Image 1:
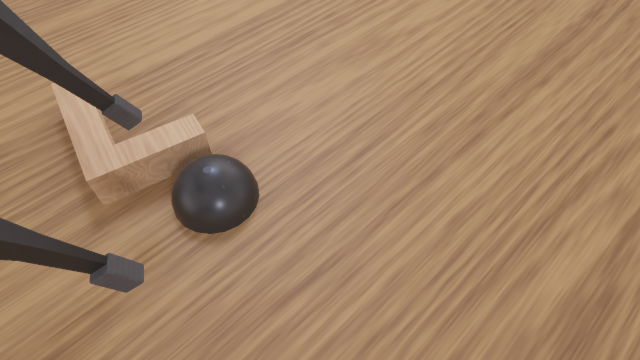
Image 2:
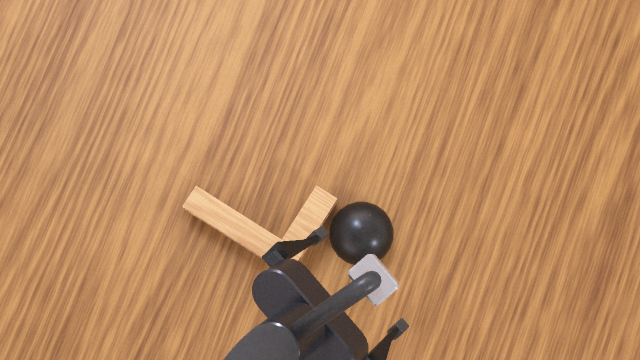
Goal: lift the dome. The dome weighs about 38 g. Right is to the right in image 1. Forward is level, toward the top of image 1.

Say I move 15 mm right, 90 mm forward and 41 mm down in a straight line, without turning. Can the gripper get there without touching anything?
No.
